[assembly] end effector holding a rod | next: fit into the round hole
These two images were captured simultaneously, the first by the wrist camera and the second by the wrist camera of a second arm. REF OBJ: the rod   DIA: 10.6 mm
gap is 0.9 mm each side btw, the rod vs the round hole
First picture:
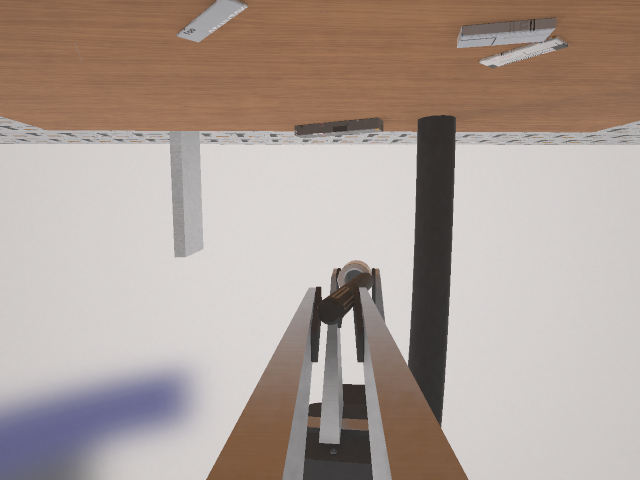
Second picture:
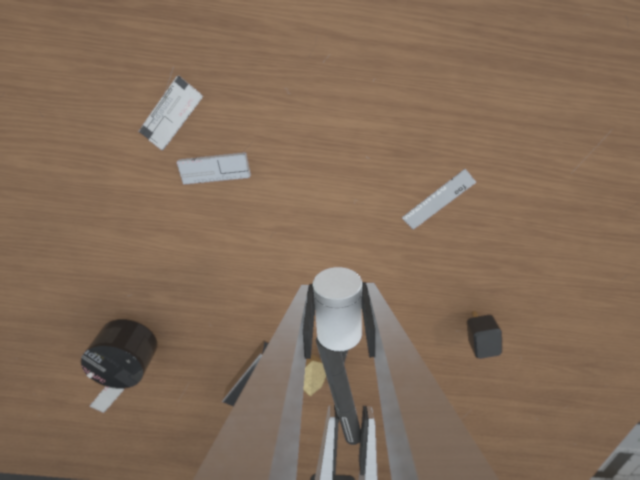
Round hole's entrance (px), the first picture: (354, 280)
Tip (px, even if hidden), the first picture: (365, 280)
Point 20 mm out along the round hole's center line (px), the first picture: (353, 284)
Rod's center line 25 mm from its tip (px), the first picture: (357, 287)
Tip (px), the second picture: (325, 336)
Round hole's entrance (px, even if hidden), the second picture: (339, 333)
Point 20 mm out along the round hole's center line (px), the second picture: (340, 360)
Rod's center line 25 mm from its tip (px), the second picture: (335, 370)
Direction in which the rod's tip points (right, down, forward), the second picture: [-0.20, -0.83, -0.52]
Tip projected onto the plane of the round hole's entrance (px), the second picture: (325, 333)
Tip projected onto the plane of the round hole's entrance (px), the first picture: (365, 280)
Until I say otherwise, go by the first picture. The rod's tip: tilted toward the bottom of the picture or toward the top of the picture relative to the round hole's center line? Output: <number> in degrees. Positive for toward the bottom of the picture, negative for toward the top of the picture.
-2.0
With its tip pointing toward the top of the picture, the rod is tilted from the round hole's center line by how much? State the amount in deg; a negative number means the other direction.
2.0
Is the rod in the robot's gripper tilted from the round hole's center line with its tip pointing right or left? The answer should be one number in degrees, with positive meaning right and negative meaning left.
8.6
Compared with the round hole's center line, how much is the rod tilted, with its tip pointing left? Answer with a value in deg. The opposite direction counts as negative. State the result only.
-8.6
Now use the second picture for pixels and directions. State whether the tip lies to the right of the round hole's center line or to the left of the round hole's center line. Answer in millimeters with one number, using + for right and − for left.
-6.4
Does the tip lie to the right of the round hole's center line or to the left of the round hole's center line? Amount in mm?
6.4 mm left
